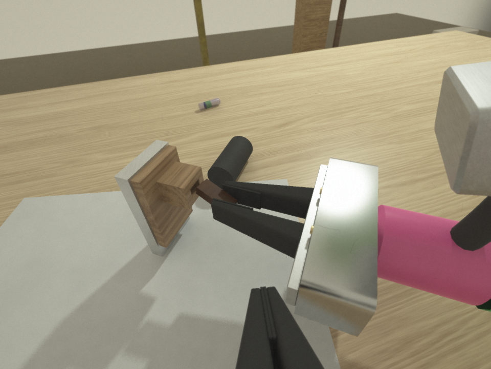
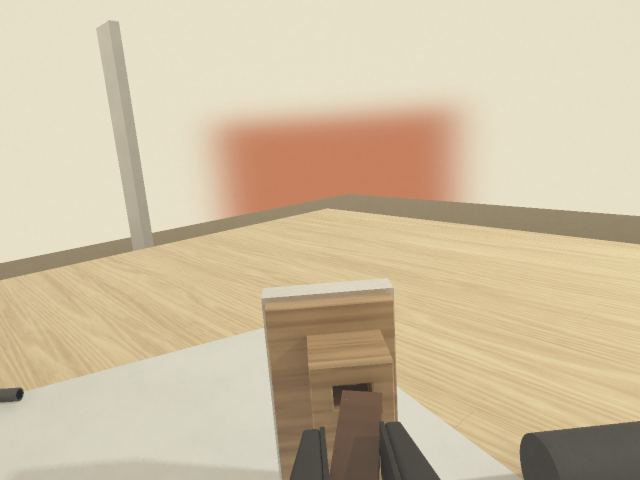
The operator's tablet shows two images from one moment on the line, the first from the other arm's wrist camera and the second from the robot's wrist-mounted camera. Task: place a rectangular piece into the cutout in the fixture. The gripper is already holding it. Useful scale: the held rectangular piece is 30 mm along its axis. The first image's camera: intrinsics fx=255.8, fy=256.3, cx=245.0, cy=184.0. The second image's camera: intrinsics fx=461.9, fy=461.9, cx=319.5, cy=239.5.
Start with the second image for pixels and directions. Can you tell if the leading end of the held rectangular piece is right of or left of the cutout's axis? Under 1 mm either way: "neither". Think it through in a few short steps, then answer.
Tip at x=362, y=399, cutout at x=352, y=397
Gap along the axis ≈ 3.4 mm
Pushed straight in, it lands at x=361, y=392
Its miss has a component of 9.1 px right
Scale that way ≈ 3.3 px/mm
Offset = 9.1 / 3.3 = 2.8 mm
Answer: right
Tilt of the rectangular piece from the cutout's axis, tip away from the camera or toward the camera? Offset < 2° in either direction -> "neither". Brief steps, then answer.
Tip at x=362, y=399
20 mm back along its center line: x=356, y=460
If it were straight, that would be at x=373, y=443
The difference has a component of 15.6 px away from the camera
At about 3.37 px/mm, that's 15.6 / 3.37 = 4.6 mm
Its rear end leans asin(4.6 / 20) = 13° that way, so its tip points toward the camera
Answer: toward
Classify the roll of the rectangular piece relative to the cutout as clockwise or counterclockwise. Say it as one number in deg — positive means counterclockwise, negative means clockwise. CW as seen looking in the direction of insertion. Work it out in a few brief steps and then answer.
Across its tip, its midline runs from x=344, y=397 to x=381, y=400
Matched to the cutout, that would run from x=344, y=397 to x=381, y=400
So it's rolled about 0°
Answer: 0
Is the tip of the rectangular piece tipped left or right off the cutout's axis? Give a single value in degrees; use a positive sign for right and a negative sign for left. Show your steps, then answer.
Tip at x=362, y=399
20 mm back along its center line: x=356, y=460
If it were straight, that would be at x=373, y=443
The difference has a component of 20.7 px left
At about 3.9 px/mm, that's 20.7 / 3.9 = 5.3 mm
Its rear end leans asin(5.3 / 20) = 15° that way, so its tip points right
Answer: 15
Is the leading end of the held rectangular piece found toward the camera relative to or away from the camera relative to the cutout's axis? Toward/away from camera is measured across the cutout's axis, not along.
toward
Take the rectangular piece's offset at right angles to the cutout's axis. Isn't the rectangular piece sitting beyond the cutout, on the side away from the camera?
No
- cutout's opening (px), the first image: x=195, y=188
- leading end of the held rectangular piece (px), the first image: x=201, y=185
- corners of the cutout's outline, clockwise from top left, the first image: x=198, y=179, x=200, y=186, x=192, y=197, x=190, y=189
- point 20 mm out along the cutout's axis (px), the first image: x=219, y=194
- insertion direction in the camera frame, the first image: [-0.93, -0.21, 0.29]
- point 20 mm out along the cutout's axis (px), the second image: x=362, y=439
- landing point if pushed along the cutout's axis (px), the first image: x=197, y=184
